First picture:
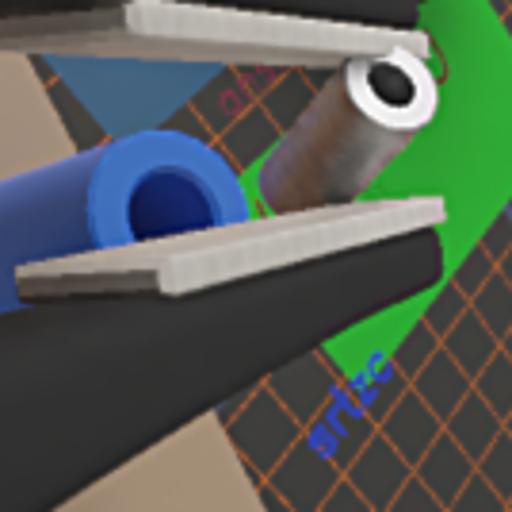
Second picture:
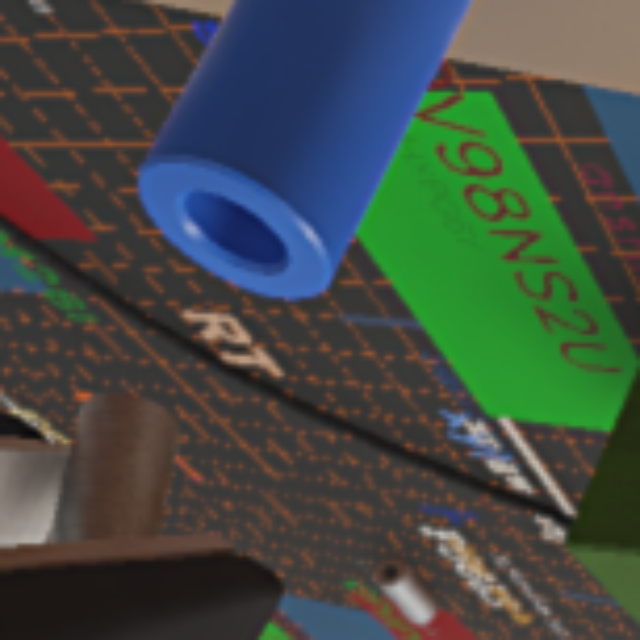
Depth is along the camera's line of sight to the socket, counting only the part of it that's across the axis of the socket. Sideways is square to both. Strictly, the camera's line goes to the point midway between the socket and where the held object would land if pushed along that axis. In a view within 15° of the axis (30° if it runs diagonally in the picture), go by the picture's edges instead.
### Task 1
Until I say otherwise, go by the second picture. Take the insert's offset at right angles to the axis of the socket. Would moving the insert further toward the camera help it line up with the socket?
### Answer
Yes

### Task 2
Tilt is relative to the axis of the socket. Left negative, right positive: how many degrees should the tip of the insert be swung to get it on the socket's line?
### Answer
12°

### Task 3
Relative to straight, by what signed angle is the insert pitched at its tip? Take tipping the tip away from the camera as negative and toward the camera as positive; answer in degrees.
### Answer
-17°

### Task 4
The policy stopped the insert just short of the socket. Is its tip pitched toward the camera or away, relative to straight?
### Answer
Its tip is pitched away from the camera.
